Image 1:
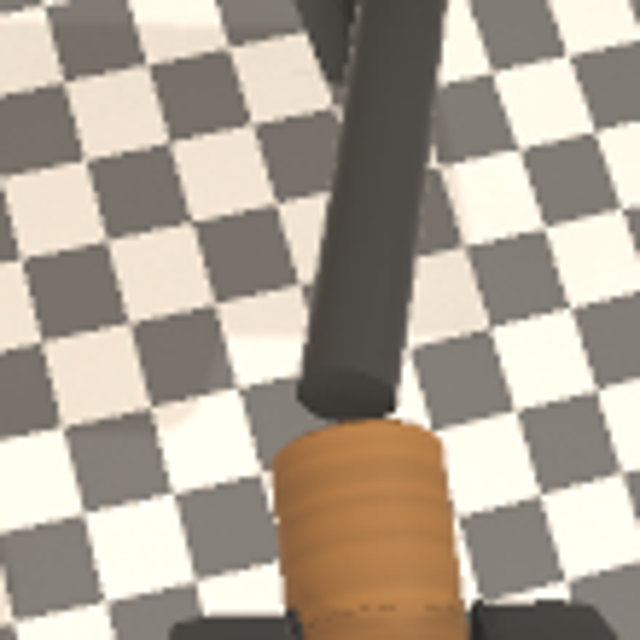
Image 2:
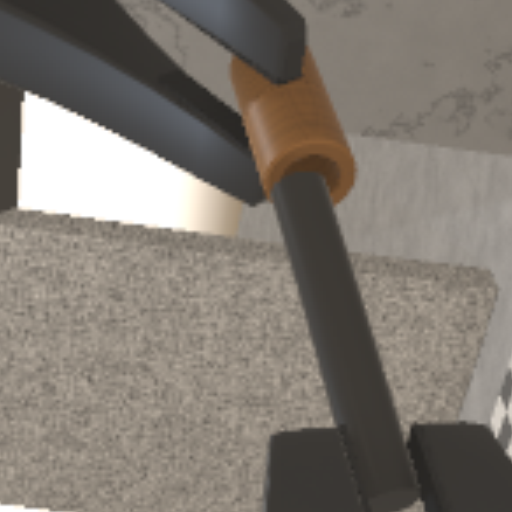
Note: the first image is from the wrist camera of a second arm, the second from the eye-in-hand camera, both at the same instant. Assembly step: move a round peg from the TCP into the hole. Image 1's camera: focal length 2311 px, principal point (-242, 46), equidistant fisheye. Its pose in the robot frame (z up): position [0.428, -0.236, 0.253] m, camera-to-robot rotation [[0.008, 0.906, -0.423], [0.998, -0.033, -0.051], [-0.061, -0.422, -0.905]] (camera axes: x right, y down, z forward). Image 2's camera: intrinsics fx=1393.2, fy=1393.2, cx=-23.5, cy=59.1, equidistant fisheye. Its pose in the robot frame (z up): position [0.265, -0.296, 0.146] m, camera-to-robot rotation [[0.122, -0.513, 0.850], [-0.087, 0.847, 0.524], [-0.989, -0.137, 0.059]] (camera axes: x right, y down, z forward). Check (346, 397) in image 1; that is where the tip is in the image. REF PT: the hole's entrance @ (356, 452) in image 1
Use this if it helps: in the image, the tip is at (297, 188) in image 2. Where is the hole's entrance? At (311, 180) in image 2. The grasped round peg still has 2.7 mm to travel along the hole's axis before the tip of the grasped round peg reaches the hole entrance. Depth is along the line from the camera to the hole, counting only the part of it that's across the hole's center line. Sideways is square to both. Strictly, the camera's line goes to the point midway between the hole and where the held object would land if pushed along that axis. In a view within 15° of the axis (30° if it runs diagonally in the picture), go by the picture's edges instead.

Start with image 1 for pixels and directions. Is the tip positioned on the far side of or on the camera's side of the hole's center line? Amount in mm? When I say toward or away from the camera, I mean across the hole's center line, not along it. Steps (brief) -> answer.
Image 1: tip at (346, 397), hole at (356, 452)
Image 2: tip at (297, 188), hole at (311, 180)
Let g be the gap along the axis, d the offset away from image 1's camera, and s the offset to the right in image 1
s ≈ -0.2 mm
In image 1 it looks 3.4 mm out along the axis: 0.93 g - 0.37 d = 3.4
In image 2 it looks -1.7 mm across the axis (right is positive): 0.76 d - 0.65 s = -1.7
Solving: g = 2.7 mm, d = -2.4 mm
=> 2.4 mm to the camera's side
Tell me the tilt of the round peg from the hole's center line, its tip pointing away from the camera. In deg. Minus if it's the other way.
-10
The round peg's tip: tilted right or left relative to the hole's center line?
left
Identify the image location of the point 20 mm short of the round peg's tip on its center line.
(383, 144)
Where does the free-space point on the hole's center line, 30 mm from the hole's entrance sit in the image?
(300, 42)
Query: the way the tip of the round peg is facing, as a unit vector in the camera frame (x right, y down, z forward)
[-0.27, 0.75, -0.60]
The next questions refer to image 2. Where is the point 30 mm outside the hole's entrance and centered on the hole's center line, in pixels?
(373, 365)
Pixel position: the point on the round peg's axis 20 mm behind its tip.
(344, 343)
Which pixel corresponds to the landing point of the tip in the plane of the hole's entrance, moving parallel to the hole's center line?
(293, 174)
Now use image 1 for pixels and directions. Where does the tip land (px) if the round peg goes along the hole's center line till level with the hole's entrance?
(351, 438)
